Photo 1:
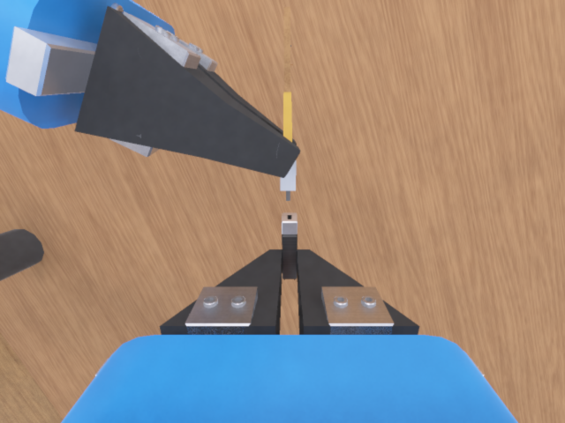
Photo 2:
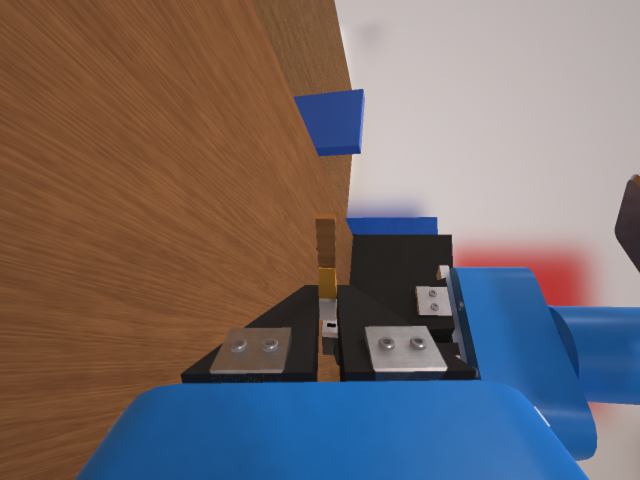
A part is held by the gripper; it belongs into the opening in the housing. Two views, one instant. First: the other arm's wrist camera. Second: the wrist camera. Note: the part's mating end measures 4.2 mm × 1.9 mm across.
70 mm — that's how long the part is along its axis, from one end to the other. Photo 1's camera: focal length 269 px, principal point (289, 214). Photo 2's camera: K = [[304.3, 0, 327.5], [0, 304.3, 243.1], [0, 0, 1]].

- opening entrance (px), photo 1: (289, 217)
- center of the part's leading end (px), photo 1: (288, 199)
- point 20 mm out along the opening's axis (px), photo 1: (289, 175)
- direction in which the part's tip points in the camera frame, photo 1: [0.00, 0.90, 0.44]
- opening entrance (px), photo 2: (331, 325)
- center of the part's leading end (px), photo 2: (328, 318)
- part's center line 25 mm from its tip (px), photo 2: (327, 292)
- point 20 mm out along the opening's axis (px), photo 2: (331, 306)
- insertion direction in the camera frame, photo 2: [0.01, 0.63, 0.77]
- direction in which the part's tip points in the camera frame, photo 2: [0.01, 0.63, 0.77]
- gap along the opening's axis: 0.85 cm
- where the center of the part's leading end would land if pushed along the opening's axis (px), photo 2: (328, 326)
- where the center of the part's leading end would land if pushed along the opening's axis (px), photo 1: (288, 215)
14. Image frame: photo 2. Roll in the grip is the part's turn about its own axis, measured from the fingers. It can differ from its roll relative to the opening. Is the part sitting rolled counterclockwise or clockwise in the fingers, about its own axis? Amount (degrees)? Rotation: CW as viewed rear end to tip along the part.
Hard to tell from this view: somewhere between 20° clockwise and 8° counterclockwise. A closer look or another angle would help.
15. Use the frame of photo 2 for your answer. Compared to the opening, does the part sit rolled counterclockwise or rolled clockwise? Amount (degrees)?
Unclear from this view: somewhere between 19° clockwise and 9° counterclockwise. I'd look again from closer, or from another side.
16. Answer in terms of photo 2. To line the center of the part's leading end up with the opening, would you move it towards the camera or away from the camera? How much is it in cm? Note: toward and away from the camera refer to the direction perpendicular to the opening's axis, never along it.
0.06 cm away
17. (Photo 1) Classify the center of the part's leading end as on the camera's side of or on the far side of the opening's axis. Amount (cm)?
0.14 cm to the far side
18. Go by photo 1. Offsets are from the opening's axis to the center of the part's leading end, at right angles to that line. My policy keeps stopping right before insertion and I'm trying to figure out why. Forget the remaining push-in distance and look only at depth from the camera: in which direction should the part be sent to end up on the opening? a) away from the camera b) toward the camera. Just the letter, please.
b
